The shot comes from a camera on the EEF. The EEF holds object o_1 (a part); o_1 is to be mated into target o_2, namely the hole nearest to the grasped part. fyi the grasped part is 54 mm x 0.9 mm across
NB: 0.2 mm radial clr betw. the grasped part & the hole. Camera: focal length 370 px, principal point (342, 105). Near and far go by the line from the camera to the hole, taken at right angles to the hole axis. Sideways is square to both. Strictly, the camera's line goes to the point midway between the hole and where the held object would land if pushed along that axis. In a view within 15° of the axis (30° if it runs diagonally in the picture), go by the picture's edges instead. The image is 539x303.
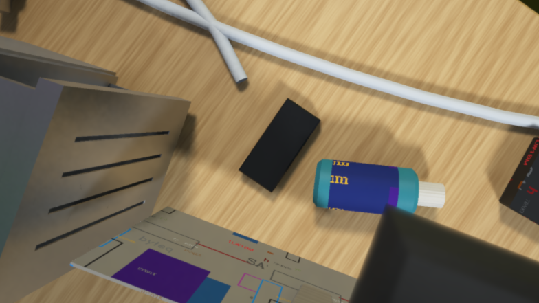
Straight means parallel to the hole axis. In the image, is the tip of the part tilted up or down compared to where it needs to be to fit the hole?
up

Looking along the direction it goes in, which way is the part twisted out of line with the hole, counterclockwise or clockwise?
It's twisted 2° counterclockwise out of line.

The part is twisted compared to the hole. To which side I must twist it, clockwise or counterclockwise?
Clockwise

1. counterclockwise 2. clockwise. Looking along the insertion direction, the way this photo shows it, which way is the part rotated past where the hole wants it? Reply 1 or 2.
1
